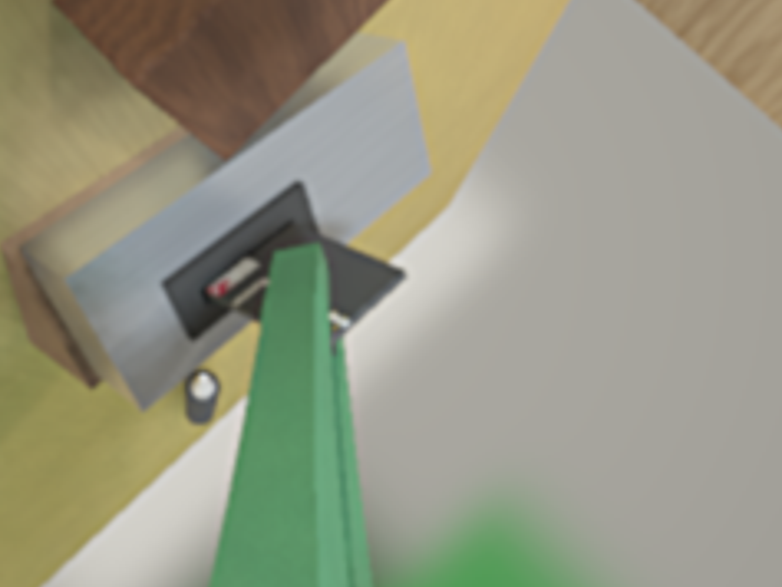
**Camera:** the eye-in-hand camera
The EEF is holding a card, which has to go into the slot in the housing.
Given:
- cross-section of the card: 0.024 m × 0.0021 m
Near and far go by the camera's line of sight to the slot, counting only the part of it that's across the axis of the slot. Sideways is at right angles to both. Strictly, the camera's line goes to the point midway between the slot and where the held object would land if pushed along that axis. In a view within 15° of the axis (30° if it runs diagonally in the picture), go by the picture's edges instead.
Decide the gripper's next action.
It's lined up and straight, so guide it straight in.
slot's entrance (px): (250, 260)
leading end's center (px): (252, 258)
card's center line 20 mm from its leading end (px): (318, 290)
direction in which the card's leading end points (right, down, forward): [-0.67, -0.30, 0.68]
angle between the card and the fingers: 44°
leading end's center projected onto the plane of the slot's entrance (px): (252, 258)
